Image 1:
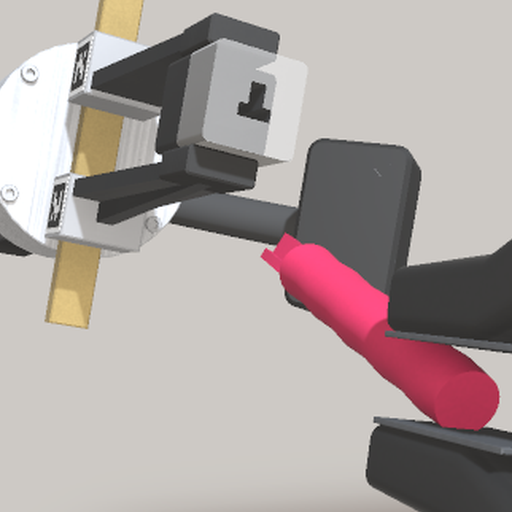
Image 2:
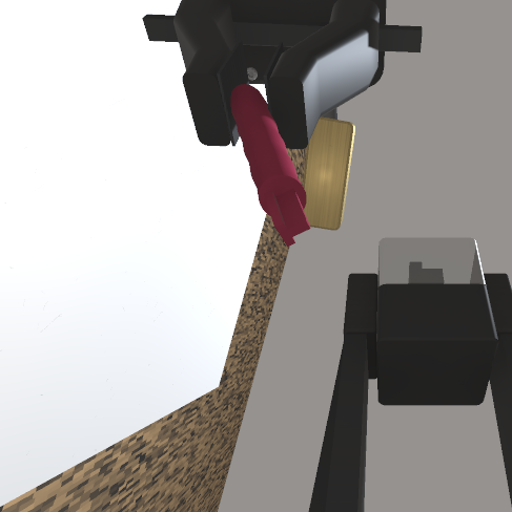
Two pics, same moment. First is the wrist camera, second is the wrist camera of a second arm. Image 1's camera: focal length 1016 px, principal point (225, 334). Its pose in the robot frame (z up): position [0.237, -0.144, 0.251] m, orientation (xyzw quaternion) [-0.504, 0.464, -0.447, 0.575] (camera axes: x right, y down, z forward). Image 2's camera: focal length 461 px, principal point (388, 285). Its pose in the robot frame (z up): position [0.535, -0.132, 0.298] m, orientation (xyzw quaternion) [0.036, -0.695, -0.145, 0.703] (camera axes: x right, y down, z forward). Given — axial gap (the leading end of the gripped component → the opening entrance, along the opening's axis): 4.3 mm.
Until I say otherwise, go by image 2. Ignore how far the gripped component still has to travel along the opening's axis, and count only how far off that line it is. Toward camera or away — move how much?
6.0 mm away from the camera.
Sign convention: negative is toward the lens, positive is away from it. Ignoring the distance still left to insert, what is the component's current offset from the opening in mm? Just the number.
-6.0
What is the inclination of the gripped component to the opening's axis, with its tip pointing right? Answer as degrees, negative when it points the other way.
21
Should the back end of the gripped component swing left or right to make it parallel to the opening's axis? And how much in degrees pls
21 deg right
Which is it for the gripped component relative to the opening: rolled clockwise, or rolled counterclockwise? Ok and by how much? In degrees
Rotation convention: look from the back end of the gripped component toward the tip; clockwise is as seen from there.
16 deg clockwise
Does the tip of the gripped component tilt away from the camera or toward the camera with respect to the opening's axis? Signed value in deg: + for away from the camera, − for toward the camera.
1
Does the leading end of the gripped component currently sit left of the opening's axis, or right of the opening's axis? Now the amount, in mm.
28.9 mm left
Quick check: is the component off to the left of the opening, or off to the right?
It's off to the left.
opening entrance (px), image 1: (256, 101)
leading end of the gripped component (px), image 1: (280, 249)
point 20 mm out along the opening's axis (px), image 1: (304, 84)
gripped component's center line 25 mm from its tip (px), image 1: (339, 297)
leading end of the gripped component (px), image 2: (295, 230)
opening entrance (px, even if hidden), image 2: (425, 274)
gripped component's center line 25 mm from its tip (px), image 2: (272, 170)
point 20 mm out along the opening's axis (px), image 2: (420, 221)
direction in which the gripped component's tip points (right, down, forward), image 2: [0.35, 0.68, -0.64]
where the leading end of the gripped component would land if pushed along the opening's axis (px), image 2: (292, 243)
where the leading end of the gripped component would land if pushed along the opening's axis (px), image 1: (270, 249)
